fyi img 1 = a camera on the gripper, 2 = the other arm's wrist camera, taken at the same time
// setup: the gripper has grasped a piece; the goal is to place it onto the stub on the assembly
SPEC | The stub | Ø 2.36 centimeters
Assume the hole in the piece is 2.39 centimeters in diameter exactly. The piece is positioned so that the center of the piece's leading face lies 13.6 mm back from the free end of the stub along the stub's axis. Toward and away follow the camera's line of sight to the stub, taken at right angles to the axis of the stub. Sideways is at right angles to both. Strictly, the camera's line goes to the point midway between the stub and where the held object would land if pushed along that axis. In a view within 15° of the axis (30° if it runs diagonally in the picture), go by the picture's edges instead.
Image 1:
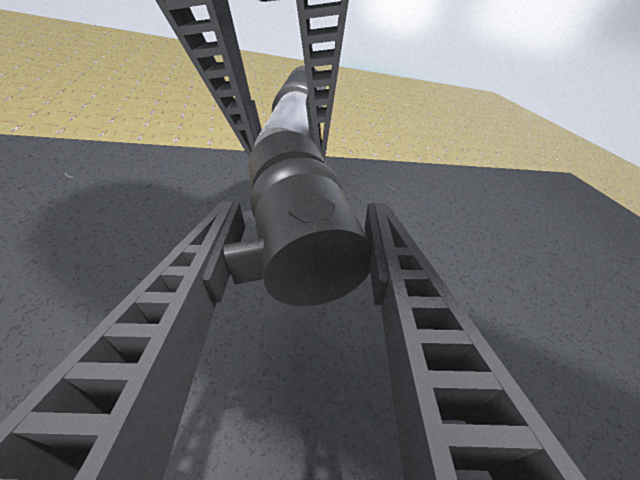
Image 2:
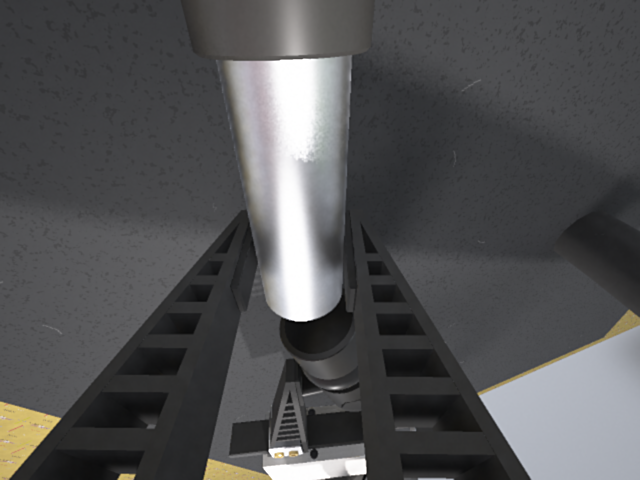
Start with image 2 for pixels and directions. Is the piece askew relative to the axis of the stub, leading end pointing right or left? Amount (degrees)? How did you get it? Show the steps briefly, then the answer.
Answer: Leading end at (317, 318)
50 mm back along its center line: (351, 373)
If it were straight, that would be at (320, 388)
The difference has a component of 32.5 px right
At about 2.23 px/mm, that's 32.5 / 2.23 = 14.6 mm
Its rear end leans asin(14.6 / 50) = 17° that way, so its leading end points left
Final answer: Left, 17°
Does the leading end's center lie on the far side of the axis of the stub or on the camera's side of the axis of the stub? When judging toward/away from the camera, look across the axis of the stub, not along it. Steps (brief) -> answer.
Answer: Image 2: leading end at (317, 318), stub at (303, 288)
Image 1: leading end at (285, 166), stub at (281, 155)
Let g be the gap along the axis, d the offset away from image 2's camera, and s the offset to the right in image 2
s ≈ 4.0 mm
In image 2 it looks 10.3 mm out along the axis: 0.67 g - 0.74 d + 0.02 s = 10.3
In image 1 it looks 3.1 mm out along the axis: 0.42 g + 0.82 d - 0.38 s = 3.1
Solving: g = 13.7 mm, d = -1.4 mm
Final answer: Camera's side
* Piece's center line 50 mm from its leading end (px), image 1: (317, 261)
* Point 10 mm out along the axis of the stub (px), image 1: (277, 165)
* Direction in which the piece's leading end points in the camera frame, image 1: [-0.25, -0.68, 0.69]
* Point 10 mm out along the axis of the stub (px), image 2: (305, 309)
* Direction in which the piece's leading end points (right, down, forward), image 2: [-0.30, -0.68, -0.67]
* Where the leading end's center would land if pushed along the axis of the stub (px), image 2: (316, 291)
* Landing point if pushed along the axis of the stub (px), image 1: (290, 152)
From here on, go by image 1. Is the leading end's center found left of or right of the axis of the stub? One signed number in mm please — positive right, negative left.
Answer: 3.1
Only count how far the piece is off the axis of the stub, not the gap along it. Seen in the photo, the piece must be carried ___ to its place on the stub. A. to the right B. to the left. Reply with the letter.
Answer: B
